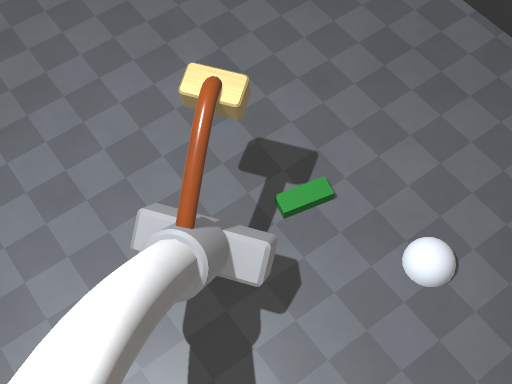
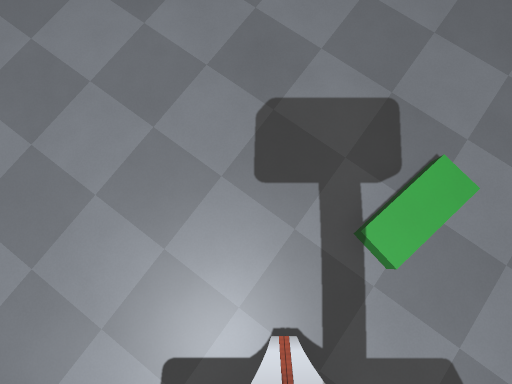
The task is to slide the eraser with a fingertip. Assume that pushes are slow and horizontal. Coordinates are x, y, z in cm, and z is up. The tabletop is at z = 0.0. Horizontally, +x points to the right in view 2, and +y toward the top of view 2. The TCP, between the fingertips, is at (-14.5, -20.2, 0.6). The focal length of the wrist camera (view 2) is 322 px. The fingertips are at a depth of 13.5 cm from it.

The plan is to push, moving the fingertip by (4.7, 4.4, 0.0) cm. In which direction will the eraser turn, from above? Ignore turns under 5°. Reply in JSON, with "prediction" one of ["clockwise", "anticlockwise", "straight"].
{"prediction": "straight"}

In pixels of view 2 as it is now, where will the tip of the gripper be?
(385, 232)

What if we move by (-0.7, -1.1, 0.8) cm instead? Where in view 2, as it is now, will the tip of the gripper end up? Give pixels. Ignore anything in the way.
(267, 374)
